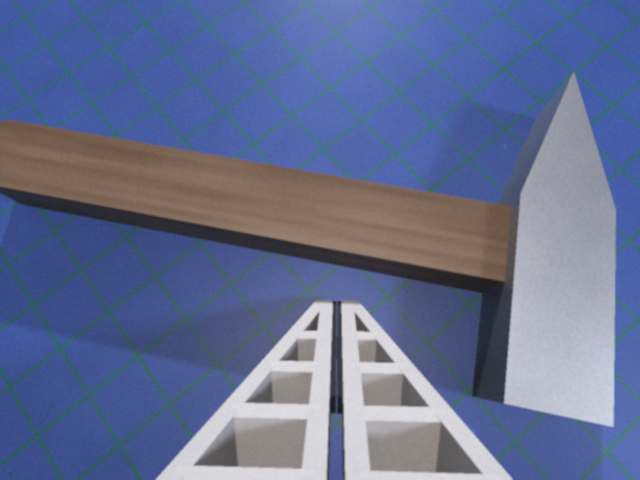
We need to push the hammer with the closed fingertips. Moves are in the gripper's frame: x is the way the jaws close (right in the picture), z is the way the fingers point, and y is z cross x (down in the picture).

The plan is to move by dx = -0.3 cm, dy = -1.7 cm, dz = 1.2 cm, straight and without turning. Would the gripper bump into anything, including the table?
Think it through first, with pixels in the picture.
Path of the gripper's tip: (337, 307) to (328, 235)
Height above the table: 0.8 cm to 0.8 cm
After 1.2 cm, a finger hits the hammer at (352, 259).
Answer: Yes.
